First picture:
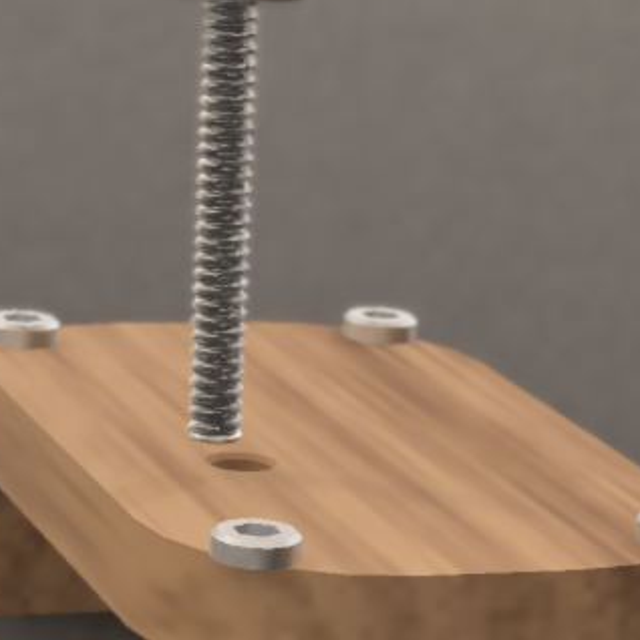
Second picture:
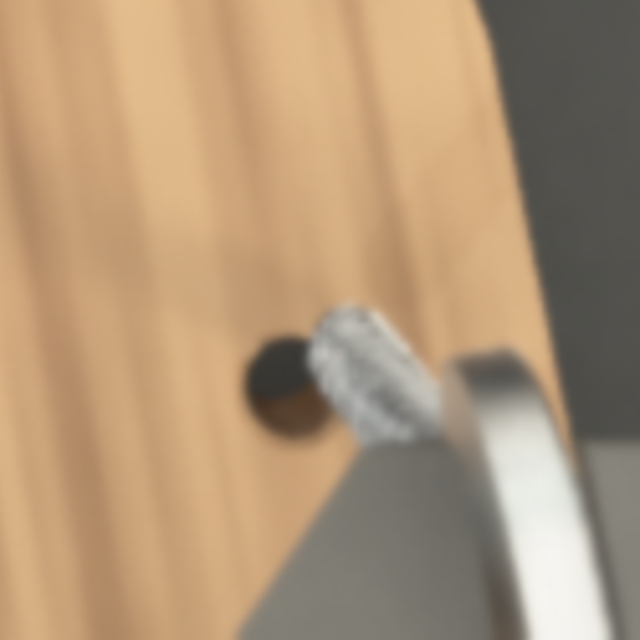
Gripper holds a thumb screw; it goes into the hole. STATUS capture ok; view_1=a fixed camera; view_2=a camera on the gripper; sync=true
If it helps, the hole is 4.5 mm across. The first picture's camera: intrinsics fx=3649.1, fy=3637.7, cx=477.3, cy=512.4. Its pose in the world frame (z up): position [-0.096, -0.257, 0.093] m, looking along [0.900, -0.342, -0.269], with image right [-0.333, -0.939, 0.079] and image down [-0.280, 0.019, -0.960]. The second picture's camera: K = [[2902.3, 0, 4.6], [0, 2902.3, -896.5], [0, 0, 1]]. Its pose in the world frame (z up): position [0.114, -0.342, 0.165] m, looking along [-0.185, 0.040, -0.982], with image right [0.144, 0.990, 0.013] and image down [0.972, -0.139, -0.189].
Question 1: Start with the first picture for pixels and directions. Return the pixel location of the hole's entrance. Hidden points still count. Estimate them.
(241, 461)
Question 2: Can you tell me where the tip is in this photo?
(214, 437)
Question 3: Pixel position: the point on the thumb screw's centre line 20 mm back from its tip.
(224, 163)
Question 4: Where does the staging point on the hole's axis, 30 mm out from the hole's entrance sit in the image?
(267, 51)
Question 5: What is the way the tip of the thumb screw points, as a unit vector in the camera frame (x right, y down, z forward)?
[-0.06, 0.95, 0.29]
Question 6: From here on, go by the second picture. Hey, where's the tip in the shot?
(350, 349)
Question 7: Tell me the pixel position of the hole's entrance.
(293, 389)
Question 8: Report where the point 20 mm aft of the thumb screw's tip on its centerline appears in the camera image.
(431, 459)
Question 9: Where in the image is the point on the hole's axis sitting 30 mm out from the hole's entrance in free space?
(386, 597)
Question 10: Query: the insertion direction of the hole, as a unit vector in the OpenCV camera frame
[-0.01, 0.19, 0.98]
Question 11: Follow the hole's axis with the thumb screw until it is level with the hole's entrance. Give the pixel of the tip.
(343, 337)
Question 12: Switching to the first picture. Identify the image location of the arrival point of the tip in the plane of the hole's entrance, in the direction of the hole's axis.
(212, 469)
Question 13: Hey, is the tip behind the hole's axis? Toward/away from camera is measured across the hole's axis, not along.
no
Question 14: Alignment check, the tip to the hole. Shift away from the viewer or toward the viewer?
away
